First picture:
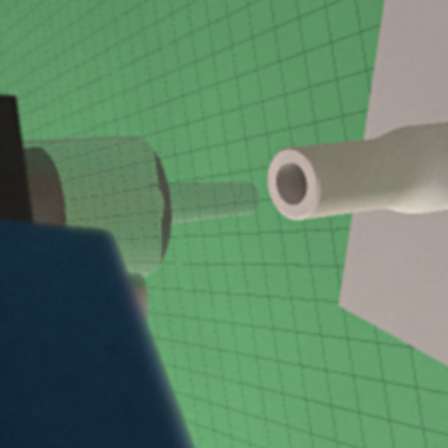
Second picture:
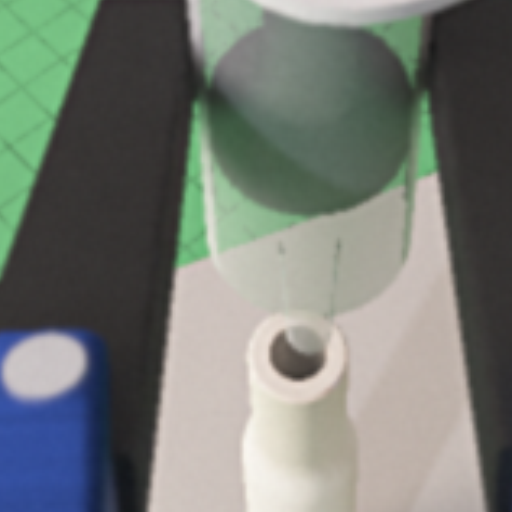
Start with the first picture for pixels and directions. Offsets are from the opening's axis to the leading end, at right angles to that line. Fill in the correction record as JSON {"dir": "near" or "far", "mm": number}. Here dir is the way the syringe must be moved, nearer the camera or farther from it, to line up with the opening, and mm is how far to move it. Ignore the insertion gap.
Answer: {"dir": "far", "mm": 3}
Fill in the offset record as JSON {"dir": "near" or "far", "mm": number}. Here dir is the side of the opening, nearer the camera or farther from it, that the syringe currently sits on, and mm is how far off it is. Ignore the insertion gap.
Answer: {"dir": "near", "mm": 3}
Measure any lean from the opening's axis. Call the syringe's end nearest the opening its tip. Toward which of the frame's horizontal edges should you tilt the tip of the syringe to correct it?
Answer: Toward the top edge
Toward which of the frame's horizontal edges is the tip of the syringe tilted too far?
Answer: Toward the bottom edge
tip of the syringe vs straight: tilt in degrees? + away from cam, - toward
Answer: -2°
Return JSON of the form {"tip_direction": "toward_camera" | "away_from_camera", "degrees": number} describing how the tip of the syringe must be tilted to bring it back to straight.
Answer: {"tip_direction": "away_from_camera", "degrees": 2}
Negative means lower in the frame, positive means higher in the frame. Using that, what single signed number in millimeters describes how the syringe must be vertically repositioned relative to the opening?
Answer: +1 mm
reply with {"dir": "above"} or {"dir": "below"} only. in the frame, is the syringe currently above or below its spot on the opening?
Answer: {"dir": "below"}
